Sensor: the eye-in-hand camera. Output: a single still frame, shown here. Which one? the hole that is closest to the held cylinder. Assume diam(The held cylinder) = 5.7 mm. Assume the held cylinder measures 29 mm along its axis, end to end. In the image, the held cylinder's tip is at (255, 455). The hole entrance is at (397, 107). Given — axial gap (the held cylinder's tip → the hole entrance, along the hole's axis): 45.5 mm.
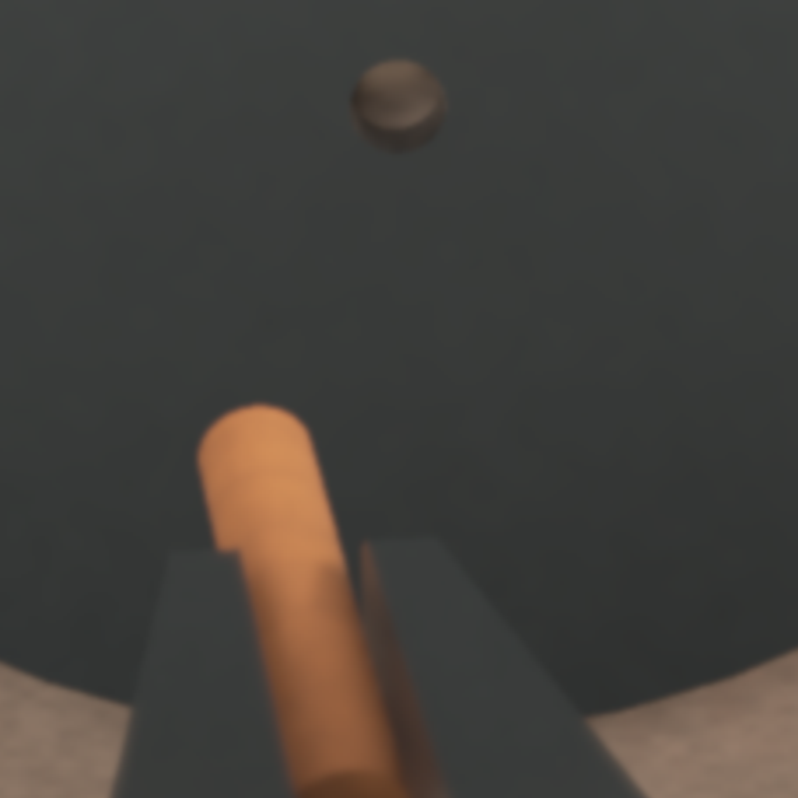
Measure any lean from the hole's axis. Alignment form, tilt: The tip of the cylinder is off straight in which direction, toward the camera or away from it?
The tip is off straight by 11° toward the camera.
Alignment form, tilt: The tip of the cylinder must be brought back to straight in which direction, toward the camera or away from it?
The tip must be brought back 11° away from the camera.
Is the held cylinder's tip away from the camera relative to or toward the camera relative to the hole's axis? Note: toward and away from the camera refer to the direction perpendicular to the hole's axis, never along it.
away
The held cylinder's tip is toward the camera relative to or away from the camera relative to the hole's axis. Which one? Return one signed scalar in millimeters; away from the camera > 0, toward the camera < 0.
+4
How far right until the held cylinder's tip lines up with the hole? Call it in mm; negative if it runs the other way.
+9
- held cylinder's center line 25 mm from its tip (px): (332, 762)
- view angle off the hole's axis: 17°
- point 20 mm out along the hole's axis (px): (410, 206)
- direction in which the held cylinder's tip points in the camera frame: [-0.12, -0.54, 0.83]
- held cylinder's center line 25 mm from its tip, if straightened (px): (251, 679)
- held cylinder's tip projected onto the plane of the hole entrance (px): (259, 179)
